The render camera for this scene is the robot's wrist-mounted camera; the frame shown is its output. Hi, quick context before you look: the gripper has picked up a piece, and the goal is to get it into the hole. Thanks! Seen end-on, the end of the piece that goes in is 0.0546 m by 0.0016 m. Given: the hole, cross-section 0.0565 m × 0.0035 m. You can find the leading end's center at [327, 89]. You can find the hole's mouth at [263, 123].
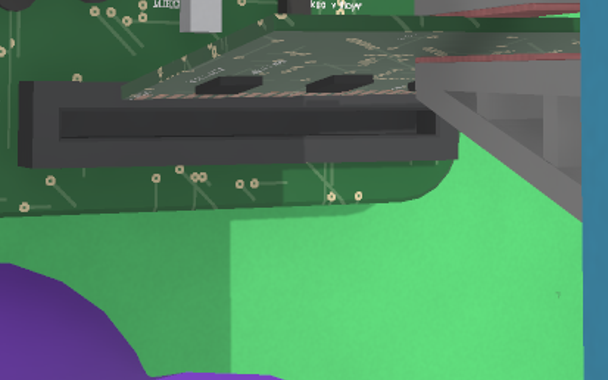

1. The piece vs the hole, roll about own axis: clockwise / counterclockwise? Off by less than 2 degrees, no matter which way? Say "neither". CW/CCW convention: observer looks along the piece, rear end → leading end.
neither
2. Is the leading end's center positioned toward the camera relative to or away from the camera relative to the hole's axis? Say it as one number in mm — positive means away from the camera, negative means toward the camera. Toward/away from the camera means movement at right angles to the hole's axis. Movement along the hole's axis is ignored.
0.5
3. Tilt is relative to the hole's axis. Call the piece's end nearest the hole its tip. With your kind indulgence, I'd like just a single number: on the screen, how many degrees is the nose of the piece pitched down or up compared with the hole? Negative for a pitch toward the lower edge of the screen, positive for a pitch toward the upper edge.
-9°
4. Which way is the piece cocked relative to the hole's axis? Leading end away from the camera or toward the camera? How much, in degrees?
away, 1 degree
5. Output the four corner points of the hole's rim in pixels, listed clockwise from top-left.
[62, 110], [437, 110], [437, 134], [62, 138]
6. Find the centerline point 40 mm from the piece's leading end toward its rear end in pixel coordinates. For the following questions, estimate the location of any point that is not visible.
[495, 32]
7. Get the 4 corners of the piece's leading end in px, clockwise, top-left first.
[126, 86], [500, 80], [501, 92], [127, 99]
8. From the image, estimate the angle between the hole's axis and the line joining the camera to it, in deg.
25 degrees
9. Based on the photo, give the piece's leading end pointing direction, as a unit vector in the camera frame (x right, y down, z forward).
[-0.49, 0.17, 0.85]
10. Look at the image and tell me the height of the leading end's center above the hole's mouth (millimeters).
17.9 mm
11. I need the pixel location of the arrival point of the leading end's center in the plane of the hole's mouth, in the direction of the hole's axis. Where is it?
[268, 88]
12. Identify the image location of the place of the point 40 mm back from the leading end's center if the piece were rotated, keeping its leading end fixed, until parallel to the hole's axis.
[503, 91]
